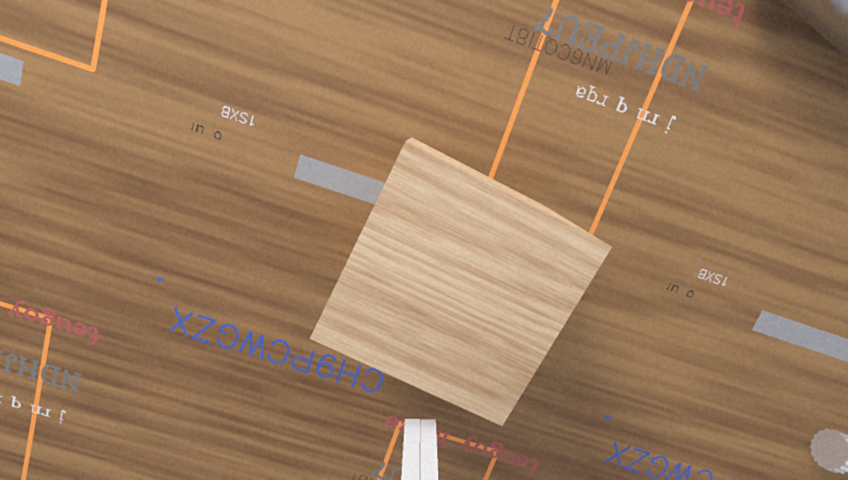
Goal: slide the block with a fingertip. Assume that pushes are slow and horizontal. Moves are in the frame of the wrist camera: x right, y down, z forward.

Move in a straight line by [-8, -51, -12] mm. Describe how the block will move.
It slides, and turns clockwise by about 40° (seen from above).

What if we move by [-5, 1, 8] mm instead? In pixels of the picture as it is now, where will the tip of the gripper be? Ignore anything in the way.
[402, 444]

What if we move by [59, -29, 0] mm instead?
[643, 340]

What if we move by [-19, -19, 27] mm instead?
[360, 355]

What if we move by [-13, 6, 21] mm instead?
[380, 439]

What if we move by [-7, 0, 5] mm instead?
[396, 442]
